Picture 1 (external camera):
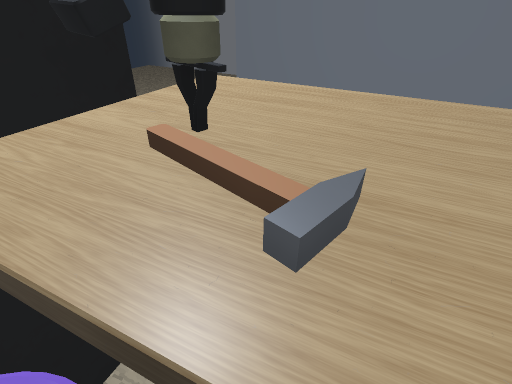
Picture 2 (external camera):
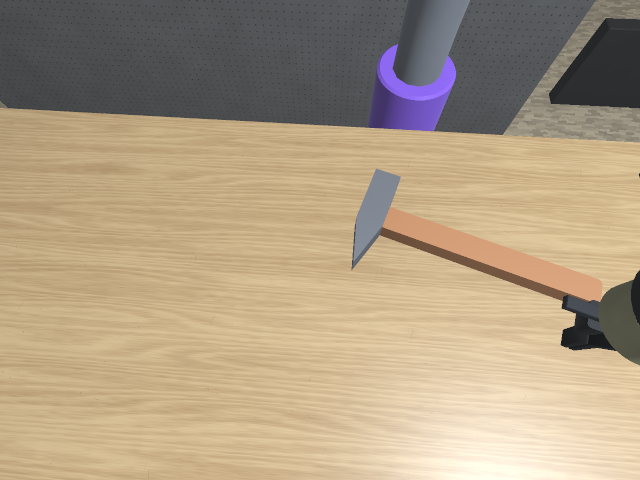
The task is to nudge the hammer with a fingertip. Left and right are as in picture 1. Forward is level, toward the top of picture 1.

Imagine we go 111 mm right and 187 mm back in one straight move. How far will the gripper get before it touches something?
About 106 mm
